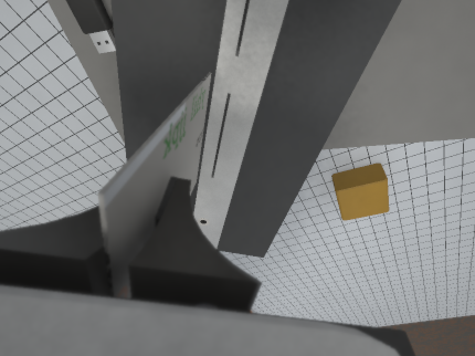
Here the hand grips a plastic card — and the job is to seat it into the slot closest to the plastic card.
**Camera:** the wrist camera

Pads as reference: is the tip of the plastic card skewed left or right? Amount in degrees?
6 degrees right

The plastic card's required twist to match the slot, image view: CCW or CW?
CW

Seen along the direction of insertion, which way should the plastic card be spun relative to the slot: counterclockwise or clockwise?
It should be spun clockwise.

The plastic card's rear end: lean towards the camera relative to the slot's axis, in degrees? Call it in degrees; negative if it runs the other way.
10

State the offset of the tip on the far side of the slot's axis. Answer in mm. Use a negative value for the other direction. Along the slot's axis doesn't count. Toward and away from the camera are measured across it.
-11.6

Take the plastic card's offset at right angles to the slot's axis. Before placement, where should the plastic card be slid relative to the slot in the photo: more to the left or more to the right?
It should be slid more to the right.

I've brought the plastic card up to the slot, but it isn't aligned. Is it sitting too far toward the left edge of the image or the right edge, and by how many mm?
The left edge, 9.0 mm

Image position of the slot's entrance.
x=219, y=141

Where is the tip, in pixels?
x=202, y=133

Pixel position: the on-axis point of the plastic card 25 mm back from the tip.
x=187, y=159

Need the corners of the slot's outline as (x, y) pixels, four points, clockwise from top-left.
x=227, y=94, x=230, y=95, x=213, y=176, x=211, y=176

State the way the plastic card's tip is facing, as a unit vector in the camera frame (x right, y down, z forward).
[0.09, -0.58, 0.81]

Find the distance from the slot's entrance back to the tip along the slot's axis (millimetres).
13.4

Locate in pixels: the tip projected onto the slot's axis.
x=216, y=157

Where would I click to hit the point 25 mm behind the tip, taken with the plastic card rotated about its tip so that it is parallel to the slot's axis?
x=192, y=169

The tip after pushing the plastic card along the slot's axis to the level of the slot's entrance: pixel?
x=206, y=117
